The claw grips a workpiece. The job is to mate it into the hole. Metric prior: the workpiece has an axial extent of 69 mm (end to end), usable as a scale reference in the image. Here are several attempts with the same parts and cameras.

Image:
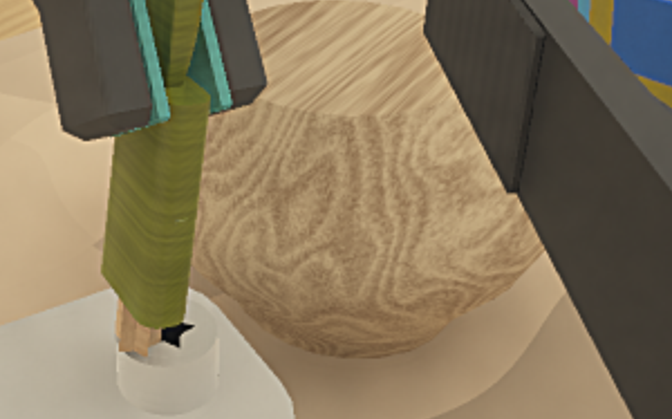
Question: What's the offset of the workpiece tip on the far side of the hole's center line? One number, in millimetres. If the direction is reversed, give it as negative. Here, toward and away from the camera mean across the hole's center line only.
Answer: -3.2
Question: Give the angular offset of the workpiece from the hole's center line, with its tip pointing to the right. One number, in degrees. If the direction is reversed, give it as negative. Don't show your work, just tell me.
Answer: -8
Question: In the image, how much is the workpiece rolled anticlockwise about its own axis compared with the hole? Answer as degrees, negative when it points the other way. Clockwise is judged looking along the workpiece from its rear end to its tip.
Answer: +1
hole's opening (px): (166, 329)

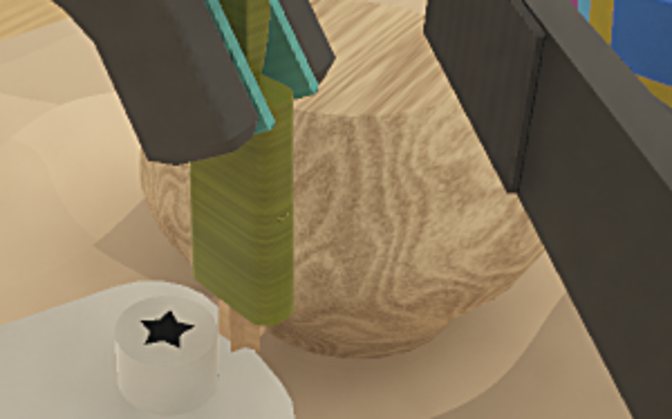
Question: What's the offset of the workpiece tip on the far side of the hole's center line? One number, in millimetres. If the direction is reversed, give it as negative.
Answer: -3.5
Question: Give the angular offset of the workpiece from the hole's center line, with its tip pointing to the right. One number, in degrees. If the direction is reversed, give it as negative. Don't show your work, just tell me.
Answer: 0
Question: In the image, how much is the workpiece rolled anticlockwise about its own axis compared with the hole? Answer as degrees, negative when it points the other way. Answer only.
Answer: +12
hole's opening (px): (166, 329)

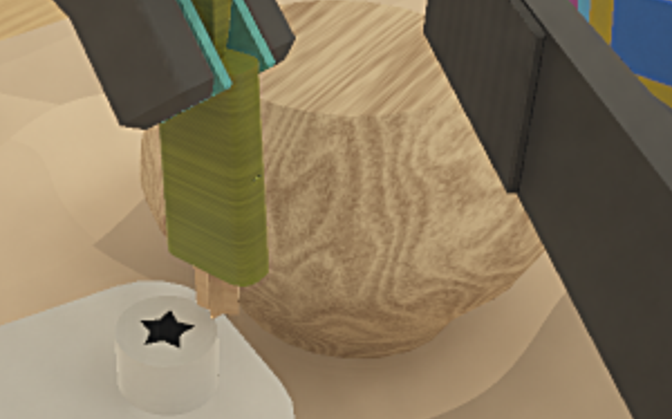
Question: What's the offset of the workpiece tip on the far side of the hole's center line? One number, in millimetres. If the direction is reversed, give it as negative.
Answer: +4.1
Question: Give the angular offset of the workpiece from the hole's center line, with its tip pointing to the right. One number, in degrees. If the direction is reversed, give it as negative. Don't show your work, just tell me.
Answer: +2
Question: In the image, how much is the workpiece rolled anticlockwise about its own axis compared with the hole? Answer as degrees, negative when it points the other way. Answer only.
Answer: +20
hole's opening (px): (166, 329)

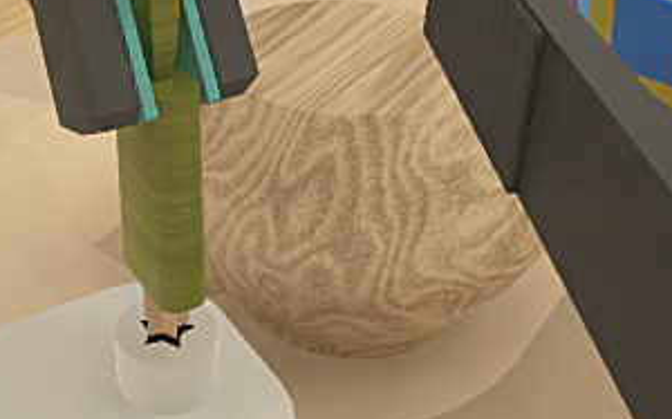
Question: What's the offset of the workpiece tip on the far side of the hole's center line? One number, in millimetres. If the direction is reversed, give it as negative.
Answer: 0.0
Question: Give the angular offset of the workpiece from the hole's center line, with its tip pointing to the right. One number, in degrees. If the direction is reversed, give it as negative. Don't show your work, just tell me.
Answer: 0
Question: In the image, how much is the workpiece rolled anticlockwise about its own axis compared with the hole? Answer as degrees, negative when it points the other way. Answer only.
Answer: 0
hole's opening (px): (166, 329)

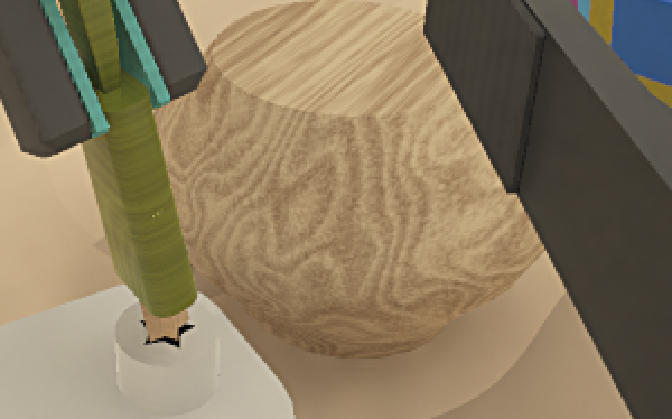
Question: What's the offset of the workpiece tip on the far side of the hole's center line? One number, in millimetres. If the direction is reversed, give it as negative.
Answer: -0.2
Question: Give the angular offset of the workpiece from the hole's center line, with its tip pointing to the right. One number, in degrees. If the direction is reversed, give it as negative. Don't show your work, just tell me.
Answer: +10
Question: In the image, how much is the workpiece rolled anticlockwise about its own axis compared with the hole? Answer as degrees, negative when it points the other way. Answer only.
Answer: +2
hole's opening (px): (166, 329)

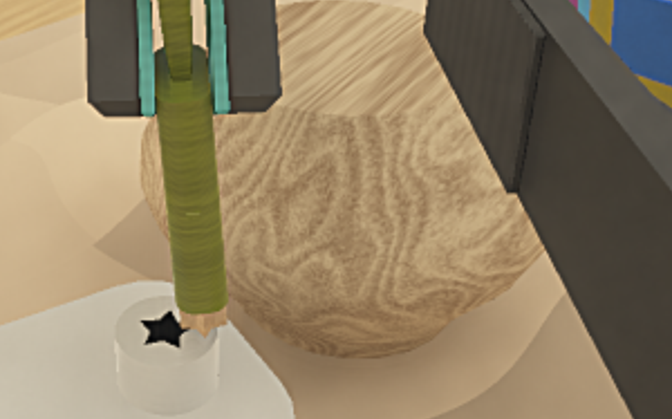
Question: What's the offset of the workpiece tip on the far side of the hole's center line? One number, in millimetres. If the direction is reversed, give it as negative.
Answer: -0.5
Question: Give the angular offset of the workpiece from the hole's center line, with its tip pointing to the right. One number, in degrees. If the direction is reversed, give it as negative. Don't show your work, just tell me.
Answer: +3
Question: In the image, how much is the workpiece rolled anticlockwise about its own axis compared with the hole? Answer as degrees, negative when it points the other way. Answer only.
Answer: -26
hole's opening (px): (166, 329)

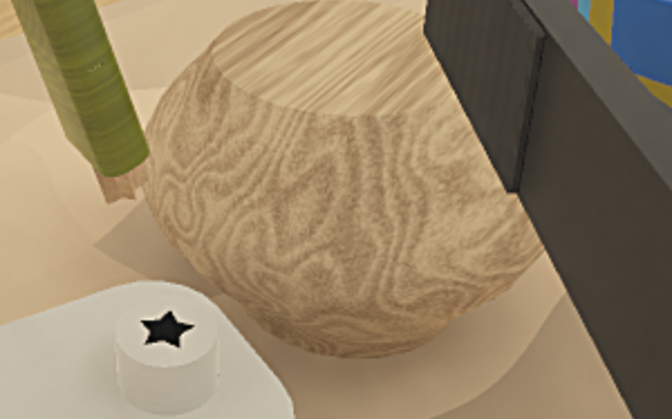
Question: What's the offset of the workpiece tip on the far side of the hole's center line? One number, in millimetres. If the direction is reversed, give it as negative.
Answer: -2.0
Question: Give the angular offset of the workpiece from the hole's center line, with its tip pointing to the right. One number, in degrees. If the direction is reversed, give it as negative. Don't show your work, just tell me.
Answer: +15
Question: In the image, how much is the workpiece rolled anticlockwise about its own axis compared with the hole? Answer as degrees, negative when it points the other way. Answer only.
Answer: +2
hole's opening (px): (166, 329)
